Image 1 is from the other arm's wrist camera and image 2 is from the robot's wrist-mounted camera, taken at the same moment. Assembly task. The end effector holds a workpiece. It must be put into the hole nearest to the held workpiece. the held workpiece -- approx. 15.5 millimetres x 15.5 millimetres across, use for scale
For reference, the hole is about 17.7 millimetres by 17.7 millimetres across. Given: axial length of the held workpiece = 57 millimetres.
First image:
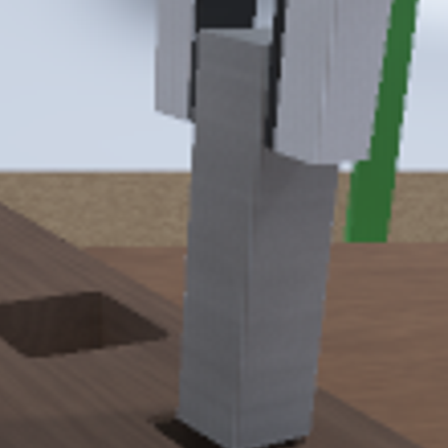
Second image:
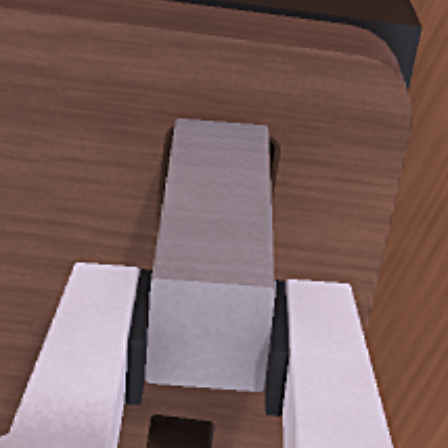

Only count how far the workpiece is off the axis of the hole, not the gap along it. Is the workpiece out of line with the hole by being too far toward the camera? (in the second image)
Yes

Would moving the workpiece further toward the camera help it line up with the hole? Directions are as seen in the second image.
No

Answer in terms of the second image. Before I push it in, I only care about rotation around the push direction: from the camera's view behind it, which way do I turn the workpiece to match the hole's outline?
Clockwise

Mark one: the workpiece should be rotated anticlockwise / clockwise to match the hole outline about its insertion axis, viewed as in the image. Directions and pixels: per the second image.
clockwise
